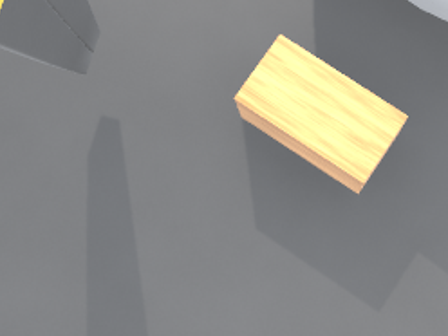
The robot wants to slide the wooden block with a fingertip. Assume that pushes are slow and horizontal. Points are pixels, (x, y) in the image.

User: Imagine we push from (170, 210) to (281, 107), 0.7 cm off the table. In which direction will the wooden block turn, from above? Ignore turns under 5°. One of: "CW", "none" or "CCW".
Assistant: CW
